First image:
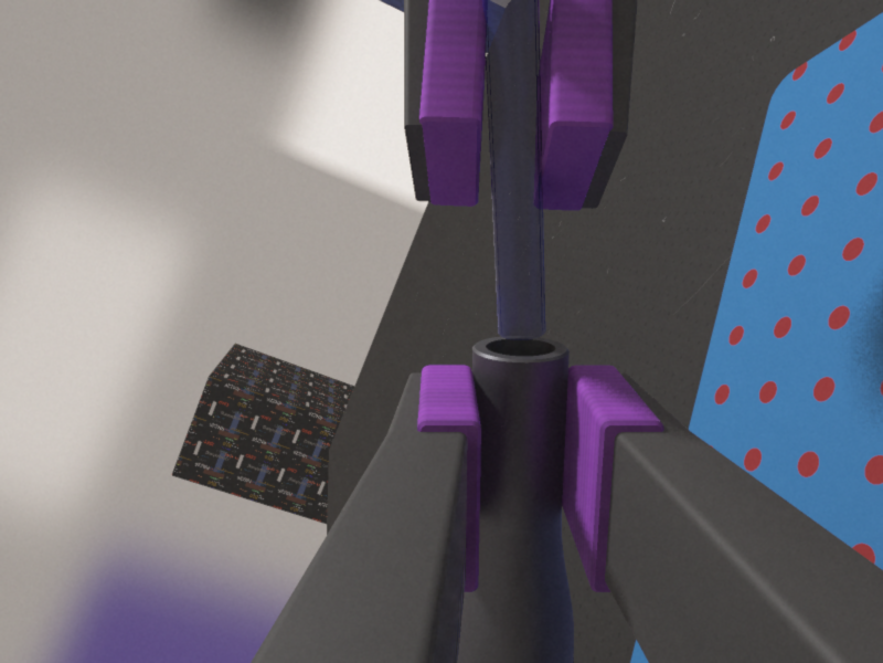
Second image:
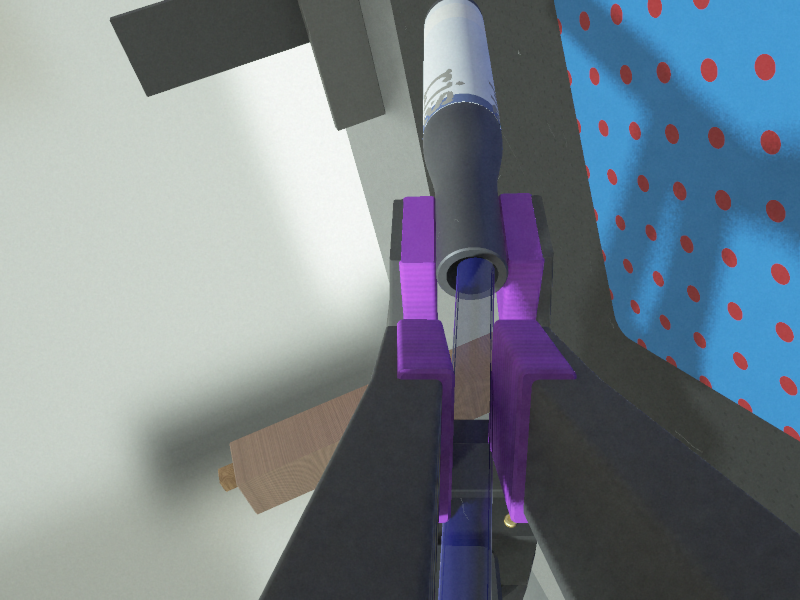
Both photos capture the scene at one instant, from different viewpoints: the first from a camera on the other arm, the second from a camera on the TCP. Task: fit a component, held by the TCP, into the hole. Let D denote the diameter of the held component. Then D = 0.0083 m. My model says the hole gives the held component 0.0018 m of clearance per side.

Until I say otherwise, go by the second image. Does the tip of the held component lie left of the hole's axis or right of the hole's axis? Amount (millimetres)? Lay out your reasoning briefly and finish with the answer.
Tip at (475, 269), hole at (472, 275)
Gap along the axis ≈ 1.9 mm
Pushed straight in, it lands at (475, 264)
Its miss has a component of 4.0 px right
Scale that way ≈ 4.44 px/mm
Offset = 4.0 / 4.44 = 0.9 mm
Final answer: right, 0.9 mm
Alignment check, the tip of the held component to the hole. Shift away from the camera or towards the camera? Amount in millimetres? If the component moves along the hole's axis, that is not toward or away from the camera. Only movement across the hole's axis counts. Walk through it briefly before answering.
The second image: tip at (475, 269), hole at (472, 275)
The first image: tip at (521, 331), hole at (520, 347)
Let g be the gap along the axis, d the offset away from the second image's camera, and s the offset to the right in the second image
s ≈ 0.9 mm
In the second image it looks -1.3 mm out along the axis: 0.68 g + 0.73 d = -1.3
In the first image it looks 2.7 mm out along the axis: 0.97 g - 0.25 d + 0.05 s = 2.7
Solving: g = 1.8 mm, d = -3.5 mm
Final answer: away, 3.5 mm
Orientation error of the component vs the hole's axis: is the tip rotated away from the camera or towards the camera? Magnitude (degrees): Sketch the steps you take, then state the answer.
If it were straight, the component would be seen about 43° from end-on
It's seen about 50° from end-on
Its tail end leans 50 - 43 = 7° away from the camera, so its tip points towards the camera
Final answer: towards, 7 degrees
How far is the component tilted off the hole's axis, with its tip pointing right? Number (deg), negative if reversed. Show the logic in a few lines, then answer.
Tip at (475, 269)
50 mm back along its center line: (468, 490)
If it were straight, that would be at (492, 474)
The difference has a component of 25.5 px left
At about 5.94 px/mm, that's 25.5 / 5.94 = 4.3 mm
Its tail end leans asin(4.3 / 50) = 5° that way, so its tip points right
Final answer: 5
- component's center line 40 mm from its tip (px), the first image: (513, 90)
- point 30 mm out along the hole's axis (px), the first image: (525, 166)
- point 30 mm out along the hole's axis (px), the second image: (480, 380)
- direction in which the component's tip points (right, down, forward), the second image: [0.10, -0.79, 0.60]
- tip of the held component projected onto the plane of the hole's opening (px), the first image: (521, 341)
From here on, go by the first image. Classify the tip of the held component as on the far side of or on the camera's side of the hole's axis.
far side
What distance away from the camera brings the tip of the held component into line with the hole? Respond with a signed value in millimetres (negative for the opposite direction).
-3.6
